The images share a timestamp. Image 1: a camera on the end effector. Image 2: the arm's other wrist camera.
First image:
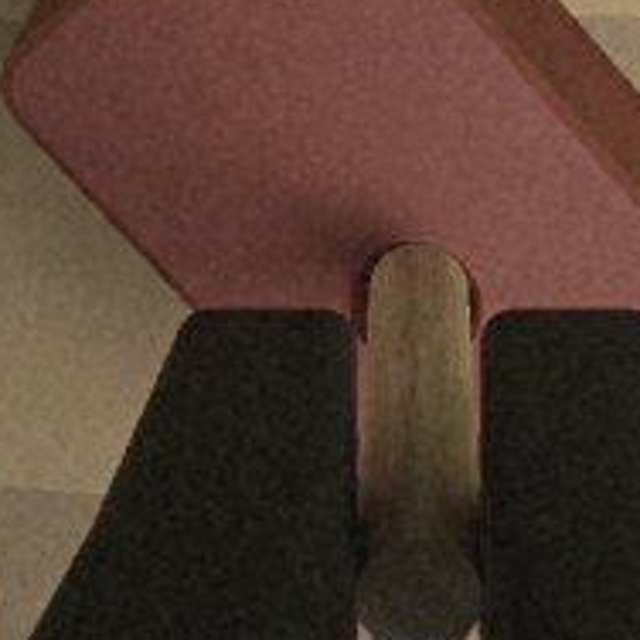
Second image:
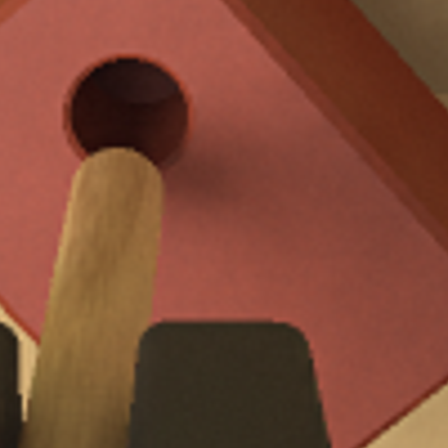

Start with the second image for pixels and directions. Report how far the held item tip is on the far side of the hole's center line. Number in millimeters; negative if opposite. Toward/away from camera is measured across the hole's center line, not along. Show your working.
The second image: tip at (117, 192), hole at (128, 117)
The first image: tip at (418, 290), hole at (412, 308)
Let g be the gap along the axis, d the offset away from the second image's camera, and s the offset to the right in the second image
s ≈ 0.1 mm
In the second image it looks 5.1 mm out along the axis: 0.3 g + 0.95 d = 5.1
In the first image it looks -1.1 mm out along the axis: 0.3 g - 0.94 d - 0.14 s = -1.1
Solving: g = 6.6 mm, d = 3.3 mm
Answer: 3.3
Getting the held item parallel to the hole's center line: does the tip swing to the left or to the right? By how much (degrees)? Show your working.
Tip at (117, 192)
30 mm back along its center line: (91, 360)
If it were straight, that would be at (91, 360)
The difference has a component of 0.0 px to the right
At about 17.3 px/mm, that's 0.0 / 17.3 = 0.0 mm
Its rear end leans asin(0.0 / 30) = 0° that way
Answer: 0°
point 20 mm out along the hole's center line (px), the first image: (411, 407)
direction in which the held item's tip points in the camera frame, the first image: [0.00, -0.35, 0.94]
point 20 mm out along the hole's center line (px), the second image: (113, 212)
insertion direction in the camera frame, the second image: [0.05, -0.26, 0.96]
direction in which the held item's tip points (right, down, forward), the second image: [0.05, -0.26, 0.96]
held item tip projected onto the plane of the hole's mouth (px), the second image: (122, 161)
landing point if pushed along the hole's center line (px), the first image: (418, 261)
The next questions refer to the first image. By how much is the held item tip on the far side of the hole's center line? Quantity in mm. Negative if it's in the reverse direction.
-3.3
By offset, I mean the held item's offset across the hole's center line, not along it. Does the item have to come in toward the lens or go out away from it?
out
